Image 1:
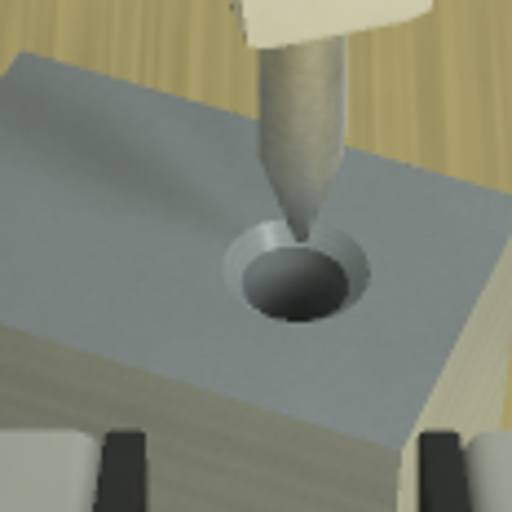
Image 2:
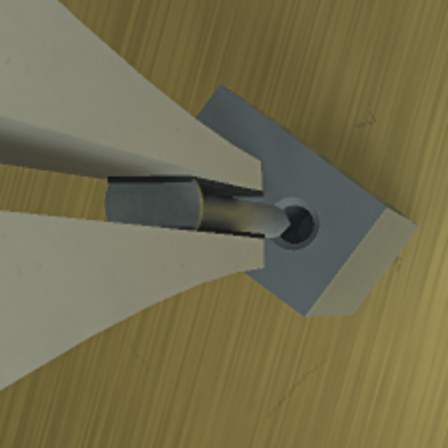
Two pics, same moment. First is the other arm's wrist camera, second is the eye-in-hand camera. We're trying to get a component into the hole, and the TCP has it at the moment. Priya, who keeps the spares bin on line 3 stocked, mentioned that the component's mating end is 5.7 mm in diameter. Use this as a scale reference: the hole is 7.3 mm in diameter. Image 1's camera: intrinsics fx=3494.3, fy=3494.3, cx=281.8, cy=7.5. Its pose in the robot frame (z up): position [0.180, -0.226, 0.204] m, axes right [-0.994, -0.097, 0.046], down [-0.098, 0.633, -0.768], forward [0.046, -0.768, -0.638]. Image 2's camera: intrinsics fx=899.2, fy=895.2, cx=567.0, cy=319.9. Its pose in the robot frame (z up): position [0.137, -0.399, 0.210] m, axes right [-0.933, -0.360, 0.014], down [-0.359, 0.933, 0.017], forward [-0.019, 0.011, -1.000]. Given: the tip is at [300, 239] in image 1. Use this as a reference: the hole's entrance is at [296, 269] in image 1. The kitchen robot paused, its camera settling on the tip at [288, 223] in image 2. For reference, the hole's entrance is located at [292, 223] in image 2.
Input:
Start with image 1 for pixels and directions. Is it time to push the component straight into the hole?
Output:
No. Tilt the component's back end 2° right and 3° farther from the camera, pivoting on its tip. Then slide it straight in.
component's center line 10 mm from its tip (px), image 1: [301, 132]
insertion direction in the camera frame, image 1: [-0.05, 0.77, 0.64]
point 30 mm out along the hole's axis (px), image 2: [235, 206]
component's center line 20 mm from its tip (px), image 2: [244, 217]
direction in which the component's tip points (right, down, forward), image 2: [0.04, -0.06, 1.00]
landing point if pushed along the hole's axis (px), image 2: [293, 225]
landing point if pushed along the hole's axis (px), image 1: [298, 272]
